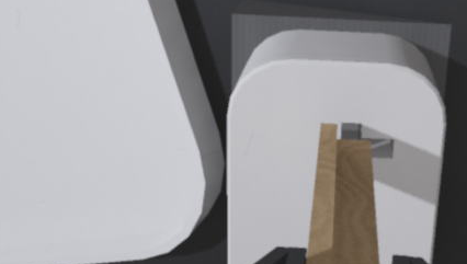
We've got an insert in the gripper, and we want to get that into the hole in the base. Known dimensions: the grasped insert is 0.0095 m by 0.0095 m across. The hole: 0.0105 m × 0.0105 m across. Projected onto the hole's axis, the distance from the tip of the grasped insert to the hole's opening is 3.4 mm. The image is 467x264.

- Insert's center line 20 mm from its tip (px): (343, 208)

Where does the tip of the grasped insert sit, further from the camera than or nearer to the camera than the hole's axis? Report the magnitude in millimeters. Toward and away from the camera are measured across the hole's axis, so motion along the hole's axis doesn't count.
2.5 mm nearer

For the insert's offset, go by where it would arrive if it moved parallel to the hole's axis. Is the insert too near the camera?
Yes

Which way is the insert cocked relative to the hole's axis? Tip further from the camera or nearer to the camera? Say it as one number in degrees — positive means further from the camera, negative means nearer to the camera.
0
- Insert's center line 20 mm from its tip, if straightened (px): (343, 208)
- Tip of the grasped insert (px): (344, 145)
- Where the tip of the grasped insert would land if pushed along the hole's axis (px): (345, 136)
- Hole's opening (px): (366, 147)
